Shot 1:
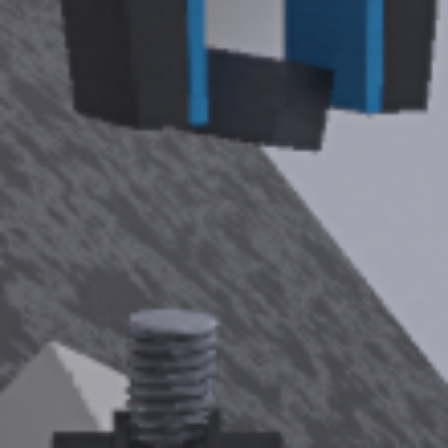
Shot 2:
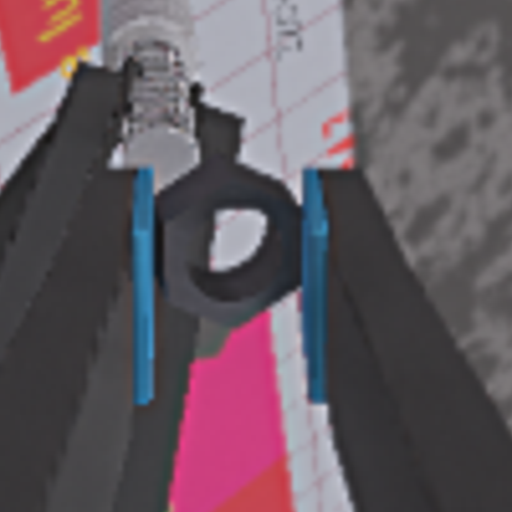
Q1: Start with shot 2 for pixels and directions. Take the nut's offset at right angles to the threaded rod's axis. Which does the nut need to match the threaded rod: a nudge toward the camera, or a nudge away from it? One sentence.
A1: It needs a nudge toward the camera.
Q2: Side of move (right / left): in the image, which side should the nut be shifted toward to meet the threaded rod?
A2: Left
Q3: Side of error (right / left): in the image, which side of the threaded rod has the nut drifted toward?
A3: Right
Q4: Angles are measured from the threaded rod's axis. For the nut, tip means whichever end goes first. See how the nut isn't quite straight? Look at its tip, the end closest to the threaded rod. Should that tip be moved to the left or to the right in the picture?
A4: Right
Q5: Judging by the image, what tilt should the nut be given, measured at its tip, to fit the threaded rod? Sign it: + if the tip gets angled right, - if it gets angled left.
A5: 8°
